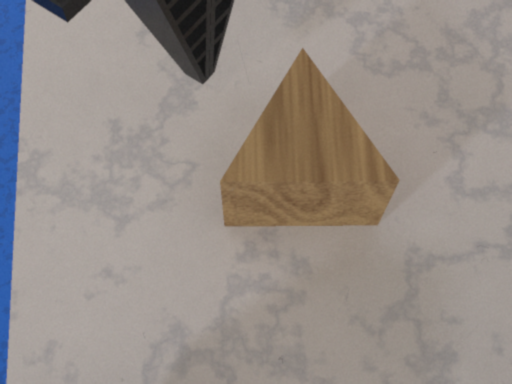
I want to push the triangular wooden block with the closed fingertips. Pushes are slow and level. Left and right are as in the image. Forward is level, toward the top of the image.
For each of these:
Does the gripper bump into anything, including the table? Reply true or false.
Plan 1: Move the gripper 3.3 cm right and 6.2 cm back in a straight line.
true
